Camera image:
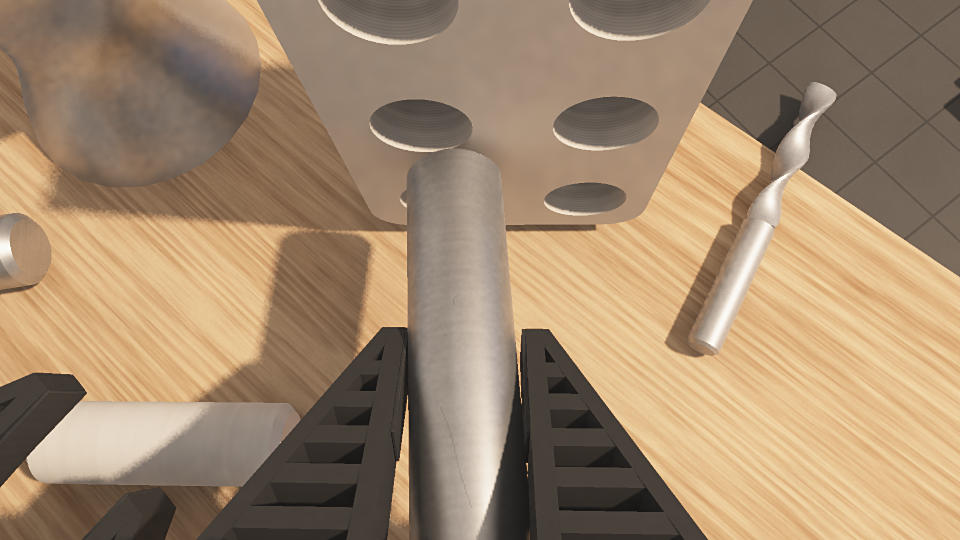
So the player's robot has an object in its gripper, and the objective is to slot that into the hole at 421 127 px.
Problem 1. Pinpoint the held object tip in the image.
(453, 171)
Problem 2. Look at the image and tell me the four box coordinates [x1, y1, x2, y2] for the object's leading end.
[415, 148, 490, 193]
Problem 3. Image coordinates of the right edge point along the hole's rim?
(472, 130)
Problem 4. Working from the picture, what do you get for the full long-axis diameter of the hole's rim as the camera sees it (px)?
103 px
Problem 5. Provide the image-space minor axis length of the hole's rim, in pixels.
52 px
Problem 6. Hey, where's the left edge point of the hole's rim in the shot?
(369, 124)
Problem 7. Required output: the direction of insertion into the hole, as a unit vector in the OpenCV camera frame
[0.01, -0.95, 0.30]
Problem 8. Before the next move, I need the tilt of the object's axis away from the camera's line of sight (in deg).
54 degrees
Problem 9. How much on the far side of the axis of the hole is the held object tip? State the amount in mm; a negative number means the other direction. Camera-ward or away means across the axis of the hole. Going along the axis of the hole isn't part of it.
11.9
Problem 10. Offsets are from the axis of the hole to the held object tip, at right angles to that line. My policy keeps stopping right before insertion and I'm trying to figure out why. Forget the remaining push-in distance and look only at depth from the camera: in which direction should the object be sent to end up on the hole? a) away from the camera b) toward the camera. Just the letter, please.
b
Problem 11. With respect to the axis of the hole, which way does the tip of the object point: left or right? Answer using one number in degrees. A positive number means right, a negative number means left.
-3
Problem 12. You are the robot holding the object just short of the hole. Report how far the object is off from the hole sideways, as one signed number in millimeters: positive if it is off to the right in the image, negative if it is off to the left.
+7.0 mm
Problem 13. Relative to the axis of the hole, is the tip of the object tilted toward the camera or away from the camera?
away
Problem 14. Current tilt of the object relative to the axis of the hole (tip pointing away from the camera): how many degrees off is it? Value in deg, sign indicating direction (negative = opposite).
10
